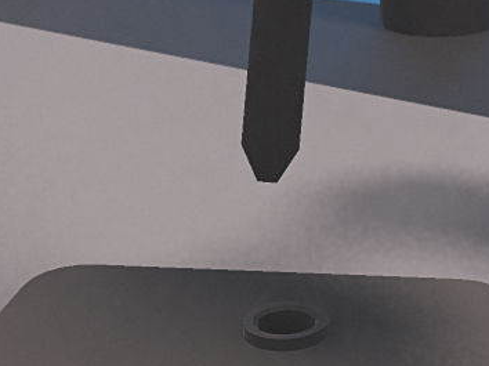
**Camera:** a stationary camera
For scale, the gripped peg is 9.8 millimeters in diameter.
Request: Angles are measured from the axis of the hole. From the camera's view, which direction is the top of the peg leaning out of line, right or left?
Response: Right
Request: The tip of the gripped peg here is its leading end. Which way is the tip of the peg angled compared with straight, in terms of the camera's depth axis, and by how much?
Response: Toward the camera, 20°
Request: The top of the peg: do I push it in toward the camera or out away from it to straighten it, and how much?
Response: In toward the camera, 20 degrees
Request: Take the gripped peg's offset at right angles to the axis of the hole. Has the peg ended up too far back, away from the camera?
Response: No
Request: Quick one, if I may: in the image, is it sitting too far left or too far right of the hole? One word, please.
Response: left
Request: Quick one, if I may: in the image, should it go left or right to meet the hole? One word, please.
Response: right
